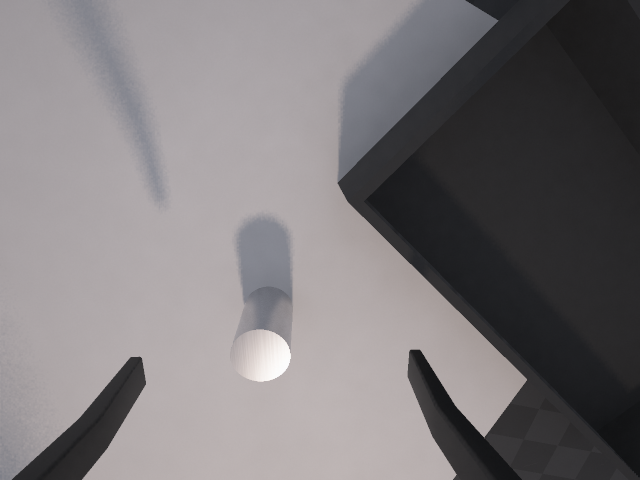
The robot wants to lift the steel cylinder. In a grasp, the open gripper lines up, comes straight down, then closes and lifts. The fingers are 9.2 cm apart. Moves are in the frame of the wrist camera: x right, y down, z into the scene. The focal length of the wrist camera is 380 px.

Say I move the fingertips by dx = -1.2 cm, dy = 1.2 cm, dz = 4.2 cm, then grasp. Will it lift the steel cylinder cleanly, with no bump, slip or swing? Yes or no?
No

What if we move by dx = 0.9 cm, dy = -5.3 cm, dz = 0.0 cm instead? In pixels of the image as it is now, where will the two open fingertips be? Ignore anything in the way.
(169, 217) and (432, 214)

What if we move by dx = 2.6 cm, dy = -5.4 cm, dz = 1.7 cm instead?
(230, 216) and (463, 214)

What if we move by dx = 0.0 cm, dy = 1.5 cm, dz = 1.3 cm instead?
(160, 399) and (400, 392)
